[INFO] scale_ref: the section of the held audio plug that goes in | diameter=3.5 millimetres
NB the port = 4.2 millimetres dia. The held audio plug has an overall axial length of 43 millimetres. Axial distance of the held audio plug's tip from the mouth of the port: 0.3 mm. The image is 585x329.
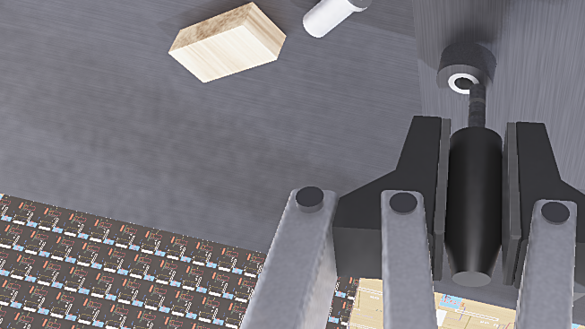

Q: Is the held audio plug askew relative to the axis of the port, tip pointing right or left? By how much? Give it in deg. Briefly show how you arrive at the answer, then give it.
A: Tip at [477, 86]
30 mm back along its center line: [473, 212]
If it were straight, that would be at [454, 210]
The difference has a component of 19.5 px right
At about 5.37 px/mm, that's 19.5 / 5.37 = 3.6 mm
Its tail end leans asin(3.6 / 30) = 7° that way, so its tip points left
=> 7 deg left
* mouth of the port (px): [464, 83]
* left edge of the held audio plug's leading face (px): [472, 86]
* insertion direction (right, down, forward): [0.19, -0.81, 0.56]
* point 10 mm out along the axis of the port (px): [456, 121]
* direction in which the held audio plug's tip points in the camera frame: [0.07, -0.82, 0.57]
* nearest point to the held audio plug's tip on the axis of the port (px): [463, 84]
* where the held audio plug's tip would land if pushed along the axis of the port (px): [478, 85]
